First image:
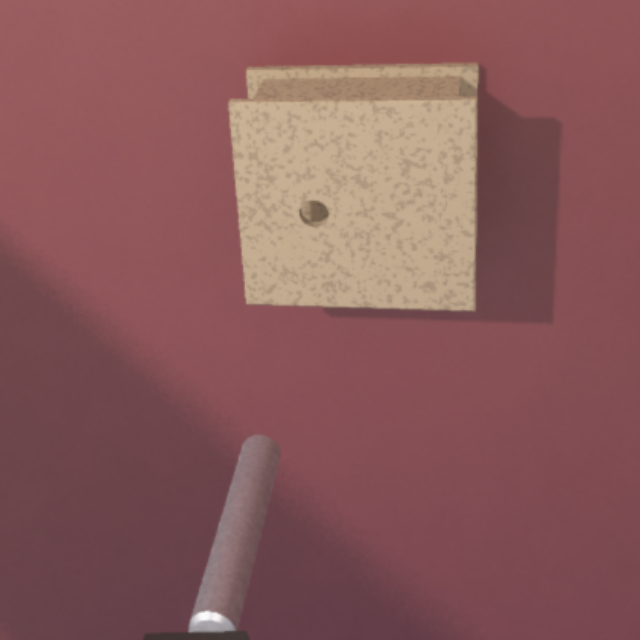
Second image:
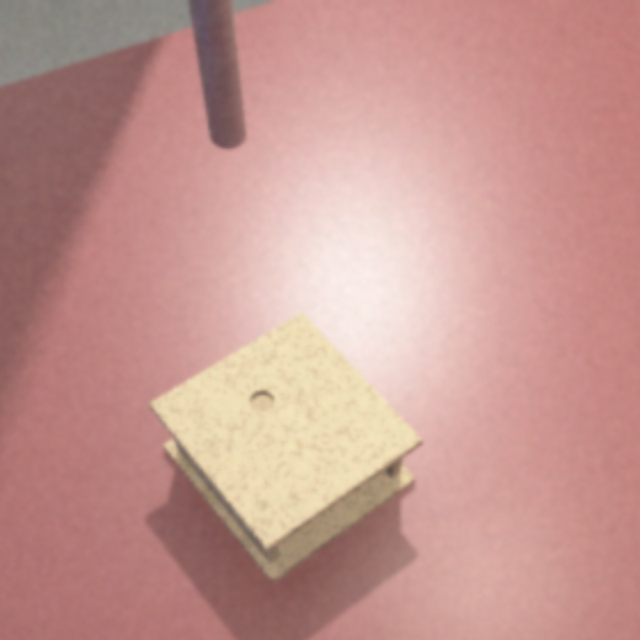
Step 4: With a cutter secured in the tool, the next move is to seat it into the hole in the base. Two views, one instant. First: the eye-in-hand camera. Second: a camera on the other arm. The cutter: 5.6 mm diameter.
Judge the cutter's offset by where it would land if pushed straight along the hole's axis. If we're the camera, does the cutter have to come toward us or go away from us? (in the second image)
away from us
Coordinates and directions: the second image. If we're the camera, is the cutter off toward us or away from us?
toward us
